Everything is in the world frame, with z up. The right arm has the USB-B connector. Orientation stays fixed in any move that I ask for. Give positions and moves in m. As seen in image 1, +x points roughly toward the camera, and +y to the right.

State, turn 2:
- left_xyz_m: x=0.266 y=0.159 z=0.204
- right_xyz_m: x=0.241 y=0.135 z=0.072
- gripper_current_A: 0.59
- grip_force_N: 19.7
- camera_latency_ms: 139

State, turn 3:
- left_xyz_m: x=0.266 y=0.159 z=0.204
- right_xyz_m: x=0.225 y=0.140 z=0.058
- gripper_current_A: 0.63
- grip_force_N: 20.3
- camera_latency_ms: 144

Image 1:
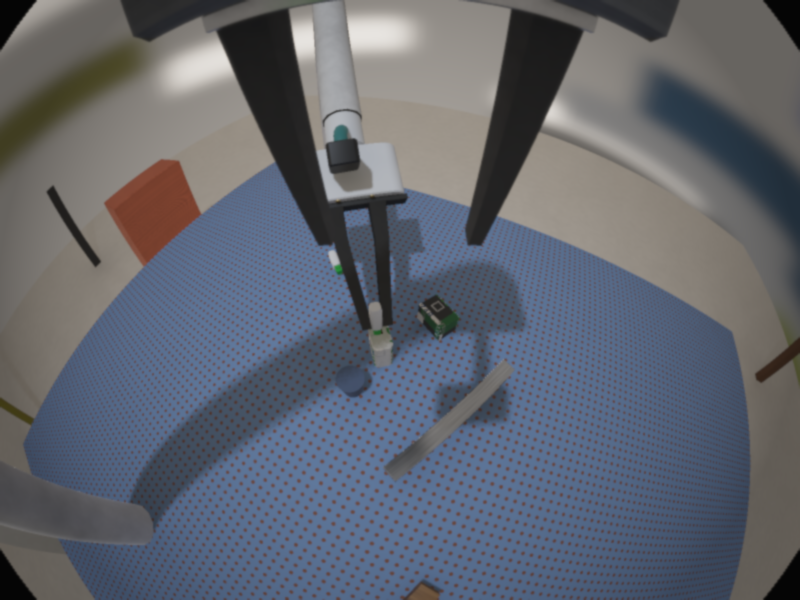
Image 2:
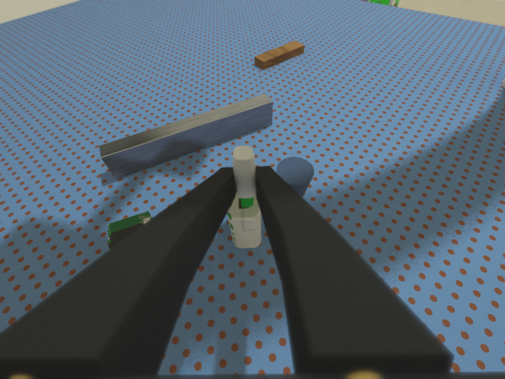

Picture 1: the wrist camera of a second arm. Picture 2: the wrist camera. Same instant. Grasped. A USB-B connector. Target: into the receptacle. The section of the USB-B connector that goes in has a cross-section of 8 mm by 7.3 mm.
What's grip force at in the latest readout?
20.3 N
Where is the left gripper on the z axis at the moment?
0.204 m
